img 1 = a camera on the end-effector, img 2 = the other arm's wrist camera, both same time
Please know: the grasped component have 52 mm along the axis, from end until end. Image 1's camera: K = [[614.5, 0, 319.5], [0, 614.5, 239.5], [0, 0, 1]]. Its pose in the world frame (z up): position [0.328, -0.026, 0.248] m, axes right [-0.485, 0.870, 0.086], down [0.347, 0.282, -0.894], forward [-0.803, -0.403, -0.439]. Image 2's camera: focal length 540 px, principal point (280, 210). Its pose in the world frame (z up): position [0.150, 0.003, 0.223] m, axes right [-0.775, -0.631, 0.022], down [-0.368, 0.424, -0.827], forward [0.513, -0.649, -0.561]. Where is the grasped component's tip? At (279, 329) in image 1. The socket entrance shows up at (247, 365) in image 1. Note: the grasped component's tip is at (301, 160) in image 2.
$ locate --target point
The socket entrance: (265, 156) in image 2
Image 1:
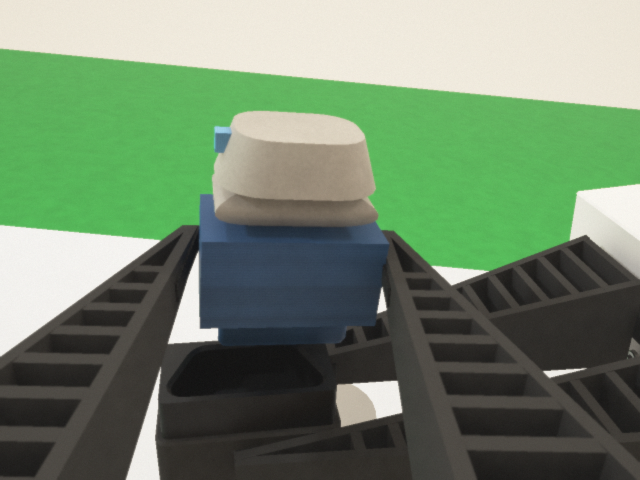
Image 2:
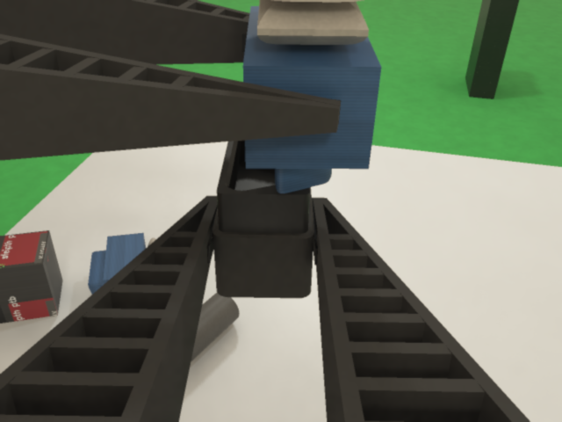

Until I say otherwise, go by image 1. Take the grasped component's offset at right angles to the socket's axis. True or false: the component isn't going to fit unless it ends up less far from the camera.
True

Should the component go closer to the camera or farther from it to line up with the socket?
Closer

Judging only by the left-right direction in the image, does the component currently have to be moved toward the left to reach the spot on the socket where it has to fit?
Yes

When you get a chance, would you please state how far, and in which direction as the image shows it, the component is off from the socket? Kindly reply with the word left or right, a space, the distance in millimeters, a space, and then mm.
right 8 mm

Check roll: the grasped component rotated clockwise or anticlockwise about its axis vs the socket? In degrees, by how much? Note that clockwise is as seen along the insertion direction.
1° anticlockwise

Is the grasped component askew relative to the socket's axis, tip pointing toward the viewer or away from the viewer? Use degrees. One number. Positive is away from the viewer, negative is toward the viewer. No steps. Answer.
0

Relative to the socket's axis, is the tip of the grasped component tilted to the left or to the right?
left

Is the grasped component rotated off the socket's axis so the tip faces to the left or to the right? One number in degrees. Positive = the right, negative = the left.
-4
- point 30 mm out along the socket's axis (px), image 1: (244, 254)
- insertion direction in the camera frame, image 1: [-0.04, 0.89, 0.46]
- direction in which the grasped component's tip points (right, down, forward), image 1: [-0.11, 0.89, 0.44]
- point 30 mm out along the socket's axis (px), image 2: (265, 38)
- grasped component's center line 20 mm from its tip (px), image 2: (304, 81)
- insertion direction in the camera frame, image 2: [-0.01, 0.86, 0.52]
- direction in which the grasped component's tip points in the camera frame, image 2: [-0.01, 0.82, 0.58]
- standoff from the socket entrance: 3 mm
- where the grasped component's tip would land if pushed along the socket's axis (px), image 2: (301, 172)
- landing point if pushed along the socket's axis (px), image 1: (279, 340)
